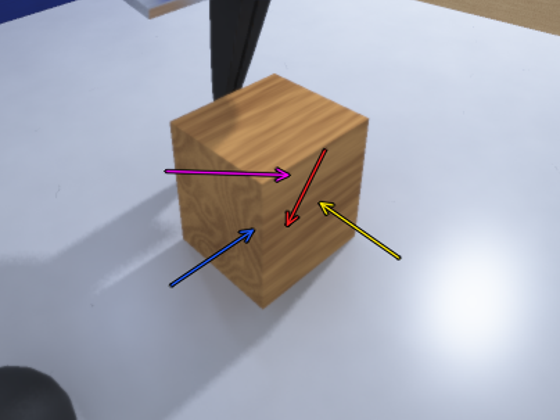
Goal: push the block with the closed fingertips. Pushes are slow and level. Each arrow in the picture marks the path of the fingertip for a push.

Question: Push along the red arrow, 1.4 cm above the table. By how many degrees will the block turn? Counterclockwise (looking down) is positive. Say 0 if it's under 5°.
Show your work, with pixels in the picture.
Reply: The push goes from [324, 150] to [287, 224].
In the picture, it goes mostly down.
The center of mass is at [269, 183]. Projected to the push's height, it's at [269, 218].
The push's line passes right of the center of mass.
Pushing down, right of the center of mass, turns it clockwise.
Answer: -28
